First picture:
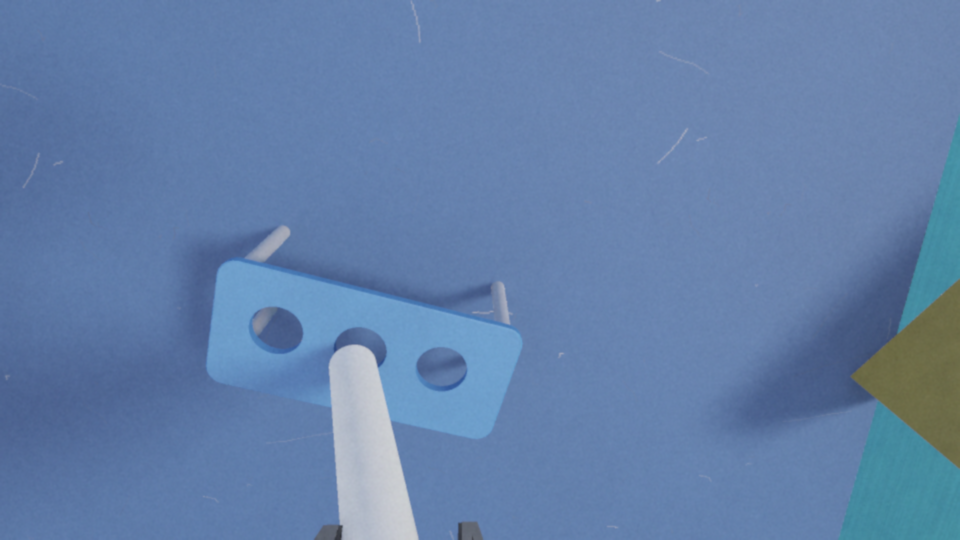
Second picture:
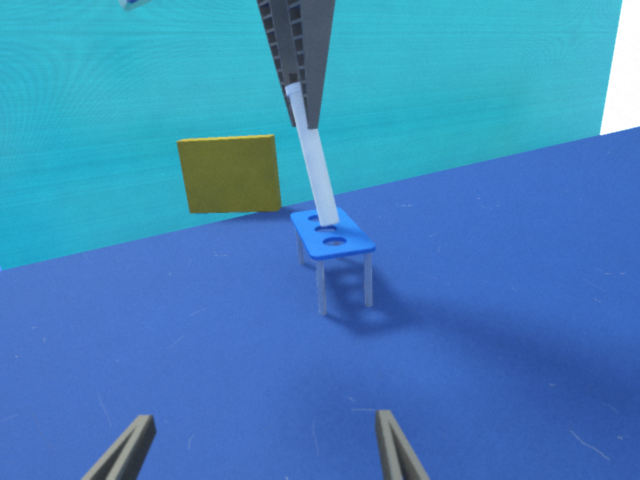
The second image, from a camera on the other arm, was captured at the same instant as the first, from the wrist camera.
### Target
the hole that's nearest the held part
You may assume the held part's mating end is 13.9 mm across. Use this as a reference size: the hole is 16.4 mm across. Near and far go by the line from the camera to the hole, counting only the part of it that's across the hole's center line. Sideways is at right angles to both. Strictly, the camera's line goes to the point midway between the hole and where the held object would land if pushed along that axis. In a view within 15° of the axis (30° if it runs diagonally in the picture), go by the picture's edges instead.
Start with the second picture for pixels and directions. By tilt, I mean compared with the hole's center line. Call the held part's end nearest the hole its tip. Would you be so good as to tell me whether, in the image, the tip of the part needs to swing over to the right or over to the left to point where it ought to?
It needs to swing 10° over to the left.
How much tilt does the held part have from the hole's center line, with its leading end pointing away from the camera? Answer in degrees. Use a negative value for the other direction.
-12
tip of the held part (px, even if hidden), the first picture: (352, 364)
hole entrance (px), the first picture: (360, 350)
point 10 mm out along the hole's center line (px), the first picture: (354, 367)
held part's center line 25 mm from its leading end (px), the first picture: (359, 408)
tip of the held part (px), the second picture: (330, 224)
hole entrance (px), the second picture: (325, 228)
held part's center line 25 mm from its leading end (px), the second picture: (322, 190)
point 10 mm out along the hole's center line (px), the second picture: (324, 215)
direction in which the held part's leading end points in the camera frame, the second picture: [0.23, 0.96, 0.13]
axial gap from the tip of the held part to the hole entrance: 3.2 mm
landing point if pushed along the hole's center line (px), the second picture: (330, 228)
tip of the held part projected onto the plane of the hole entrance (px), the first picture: (354, 358)
